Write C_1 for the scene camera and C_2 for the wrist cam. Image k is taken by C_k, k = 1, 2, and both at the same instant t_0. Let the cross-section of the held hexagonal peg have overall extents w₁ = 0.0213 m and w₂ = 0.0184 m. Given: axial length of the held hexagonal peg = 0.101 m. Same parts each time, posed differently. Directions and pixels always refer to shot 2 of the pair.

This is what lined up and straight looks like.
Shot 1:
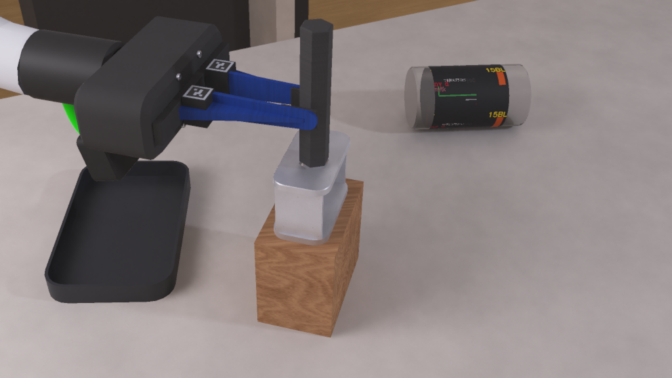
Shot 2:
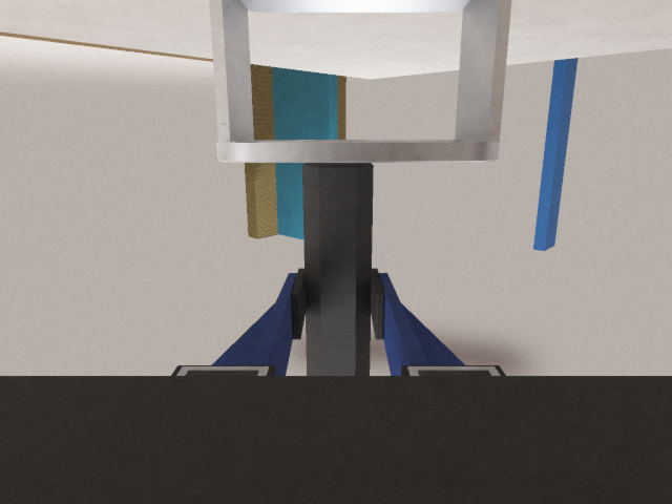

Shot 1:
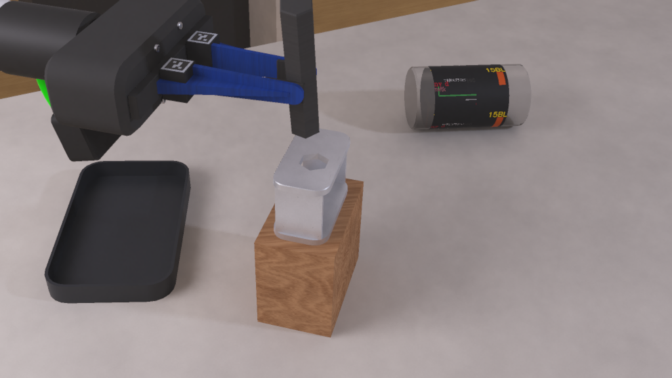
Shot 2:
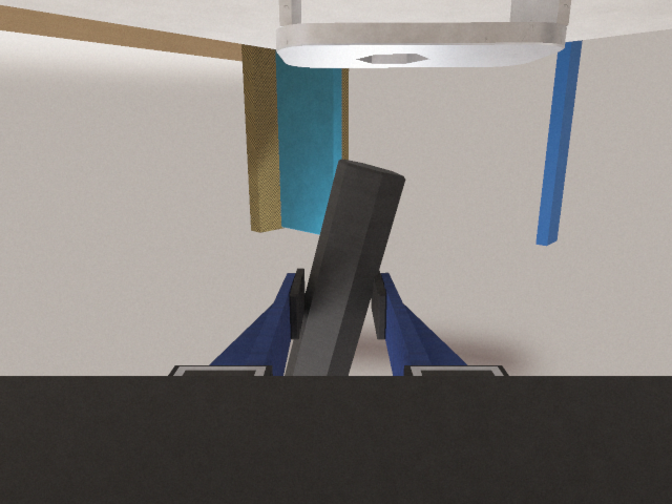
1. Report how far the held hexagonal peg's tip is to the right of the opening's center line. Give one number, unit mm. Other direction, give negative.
-5.3

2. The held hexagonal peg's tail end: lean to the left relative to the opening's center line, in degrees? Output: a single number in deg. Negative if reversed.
14.4

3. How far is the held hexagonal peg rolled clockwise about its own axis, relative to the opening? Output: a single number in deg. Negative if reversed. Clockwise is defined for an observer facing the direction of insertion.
-17.0

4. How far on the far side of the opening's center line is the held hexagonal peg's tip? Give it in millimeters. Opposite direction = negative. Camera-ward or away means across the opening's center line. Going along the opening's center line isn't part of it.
-5.3
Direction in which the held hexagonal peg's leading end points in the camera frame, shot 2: [0.25, -0.93, -0.26]

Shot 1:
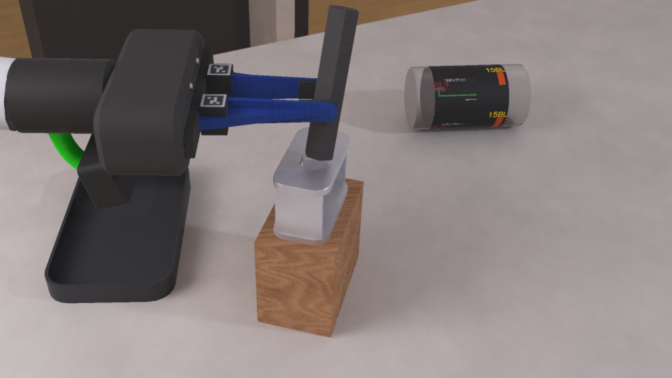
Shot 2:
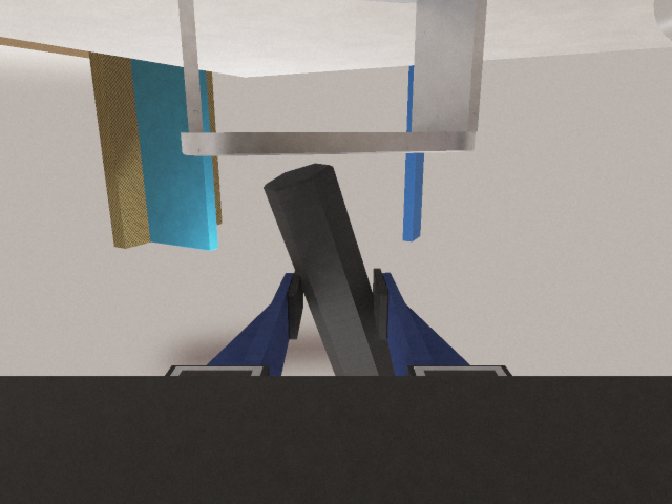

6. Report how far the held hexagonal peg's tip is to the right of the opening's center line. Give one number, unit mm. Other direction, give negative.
-3.0

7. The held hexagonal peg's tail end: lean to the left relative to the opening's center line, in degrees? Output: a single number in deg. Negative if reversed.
-17.6

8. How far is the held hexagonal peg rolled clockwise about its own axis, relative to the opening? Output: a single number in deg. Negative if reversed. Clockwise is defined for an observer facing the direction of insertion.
-18.2

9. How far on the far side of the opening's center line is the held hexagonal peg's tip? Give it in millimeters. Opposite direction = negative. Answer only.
3.3
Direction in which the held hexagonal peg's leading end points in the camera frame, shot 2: [-0.29, -0.88, -0.38]

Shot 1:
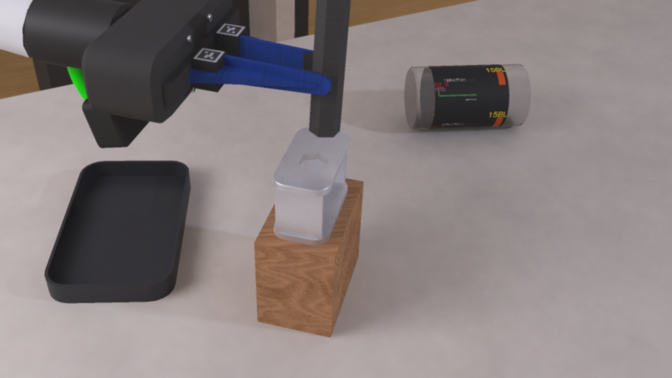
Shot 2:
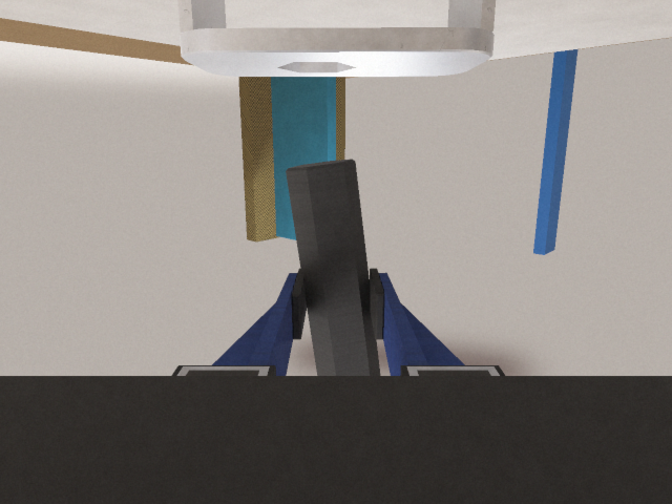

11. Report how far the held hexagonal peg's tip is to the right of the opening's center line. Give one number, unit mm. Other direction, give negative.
0.7

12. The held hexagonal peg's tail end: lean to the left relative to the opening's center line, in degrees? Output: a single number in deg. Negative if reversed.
-7.3

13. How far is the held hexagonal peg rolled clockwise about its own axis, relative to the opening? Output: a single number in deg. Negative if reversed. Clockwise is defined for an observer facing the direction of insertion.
9.7

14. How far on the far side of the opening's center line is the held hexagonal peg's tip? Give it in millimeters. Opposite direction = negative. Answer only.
6.7
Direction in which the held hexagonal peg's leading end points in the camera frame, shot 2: [-0.13, -0.96, -0.24]

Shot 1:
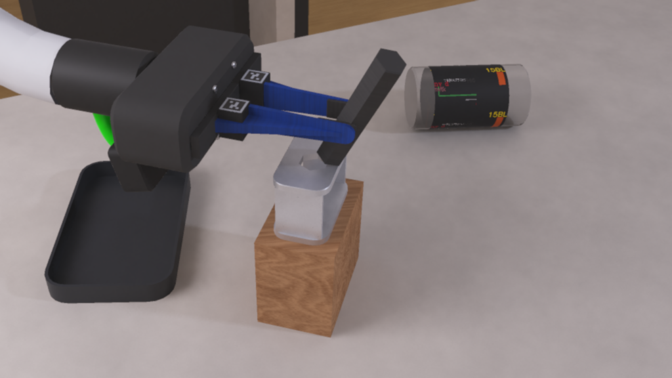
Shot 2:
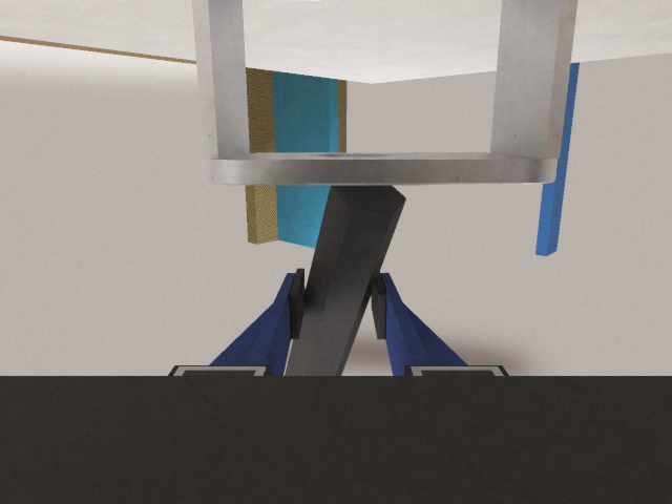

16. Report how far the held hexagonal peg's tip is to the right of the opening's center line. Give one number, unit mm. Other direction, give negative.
4.7

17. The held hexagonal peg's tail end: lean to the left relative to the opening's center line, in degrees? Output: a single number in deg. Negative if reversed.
13.8

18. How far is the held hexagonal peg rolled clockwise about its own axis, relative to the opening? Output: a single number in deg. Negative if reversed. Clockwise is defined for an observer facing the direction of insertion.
5.6

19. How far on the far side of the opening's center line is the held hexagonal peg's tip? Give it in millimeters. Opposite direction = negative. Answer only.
10.5
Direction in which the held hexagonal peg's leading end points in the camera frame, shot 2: [0.21, -0.77, -0.61]

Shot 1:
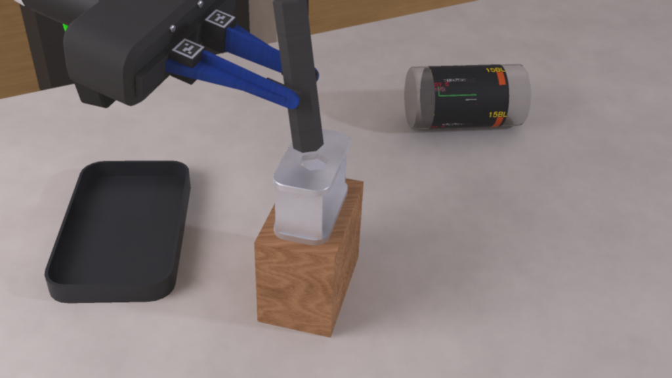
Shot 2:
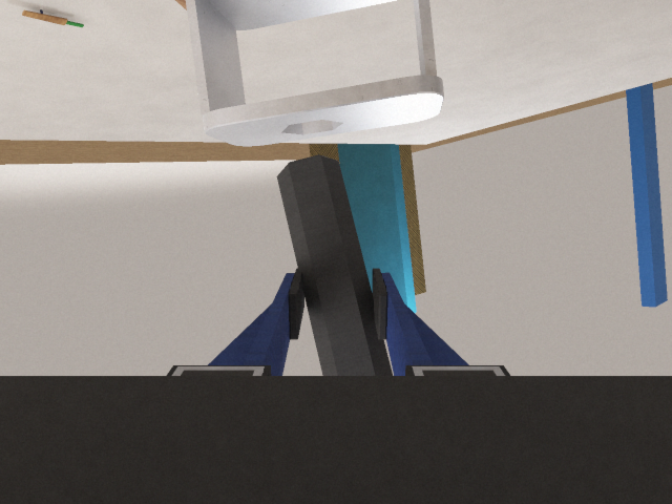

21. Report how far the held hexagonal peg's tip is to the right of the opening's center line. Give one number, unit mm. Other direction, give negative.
-3.2

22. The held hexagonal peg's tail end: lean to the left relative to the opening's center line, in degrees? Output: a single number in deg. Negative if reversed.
-6.6

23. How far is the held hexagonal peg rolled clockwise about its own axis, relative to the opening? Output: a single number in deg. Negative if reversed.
9.0

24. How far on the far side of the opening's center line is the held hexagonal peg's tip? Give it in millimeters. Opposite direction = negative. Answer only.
-2.7
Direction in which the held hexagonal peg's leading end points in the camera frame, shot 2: [-0.24, -0.96, 0.14]
